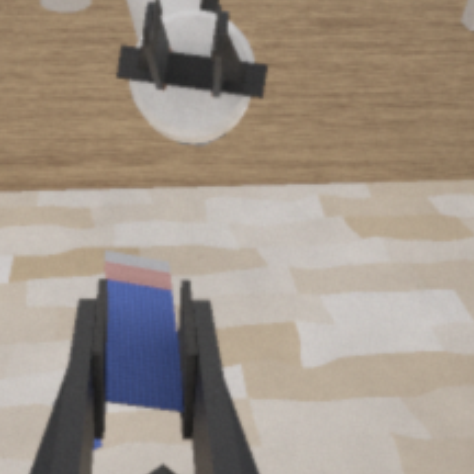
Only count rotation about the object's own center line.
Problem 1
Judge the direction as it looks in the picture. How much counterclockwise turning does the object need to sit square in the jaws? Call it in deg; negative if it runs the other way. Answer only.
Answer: 14.7
